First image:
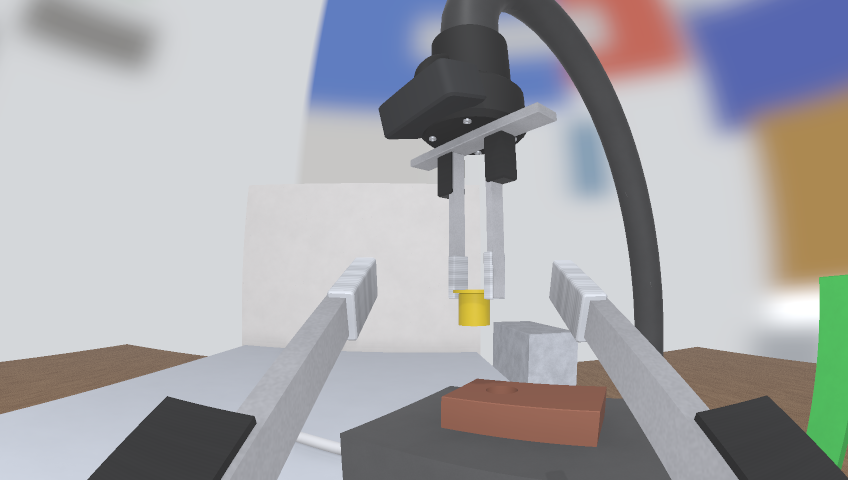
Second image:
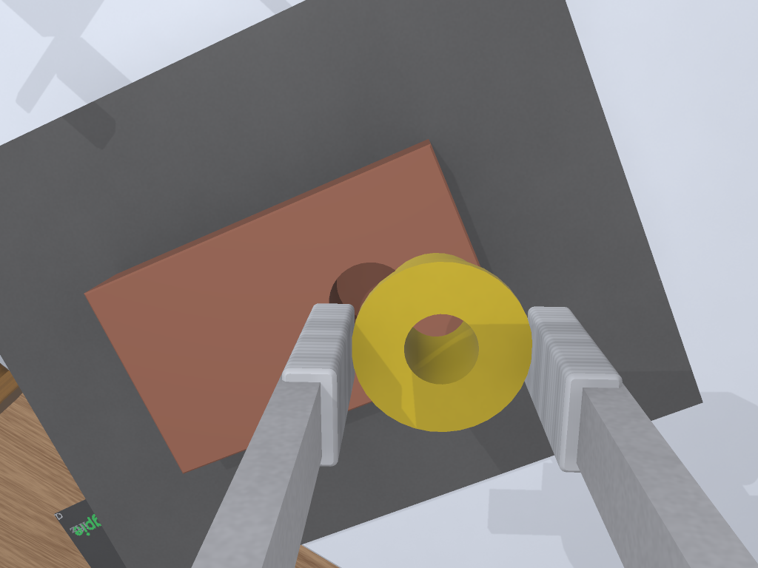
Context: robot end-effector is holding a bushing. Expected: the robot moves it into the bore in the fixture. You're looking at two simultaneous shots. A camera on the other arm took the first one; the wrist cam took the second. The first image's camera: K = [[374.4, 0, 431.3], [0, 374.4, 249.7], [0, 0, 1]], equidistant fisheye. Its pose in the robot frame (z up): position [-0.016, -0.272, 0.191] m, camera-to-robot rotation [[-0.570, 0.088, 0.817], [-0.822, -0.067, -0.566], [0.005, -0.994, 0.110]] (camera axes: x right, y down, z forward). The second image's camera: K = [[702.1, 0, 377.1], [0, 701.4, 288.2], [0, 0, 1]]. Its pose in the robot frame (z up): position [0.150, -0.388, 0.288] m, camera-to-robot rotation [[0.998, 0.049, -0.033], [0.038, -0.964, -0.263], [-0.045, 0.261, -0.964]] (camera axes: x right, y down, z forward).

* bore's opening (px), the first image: [501, 389]
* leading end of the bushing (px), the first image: [474, 324]
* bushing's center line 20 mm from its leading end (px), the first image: [474, 292]
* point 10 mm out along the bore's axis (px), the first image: [502, 374]
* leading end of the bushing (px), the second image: [436, 307]
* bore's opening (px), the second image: [371, 303]
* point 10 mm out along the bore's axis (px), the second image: [368, 316]
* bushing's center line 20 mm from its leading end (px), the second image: [440, 346]
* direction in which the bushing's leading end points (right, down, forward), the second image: [0.04, -0.26, 0.96]
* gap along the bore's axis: 40.6 mm
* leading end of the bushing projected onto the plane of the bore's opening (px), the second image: [429, 256]
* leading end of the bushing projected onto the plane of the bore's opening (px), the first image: [473, 389]
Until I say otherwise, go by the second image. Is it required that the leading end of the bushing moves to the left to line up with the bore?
yes
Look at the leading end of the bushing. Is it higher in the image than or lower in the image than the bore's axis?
higher
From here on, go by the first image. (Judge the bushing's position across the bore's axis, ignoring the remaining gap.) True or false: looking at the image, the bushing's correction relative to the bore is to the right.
True
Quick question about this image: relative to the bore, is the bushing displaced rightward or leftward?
It's displaced leftward.
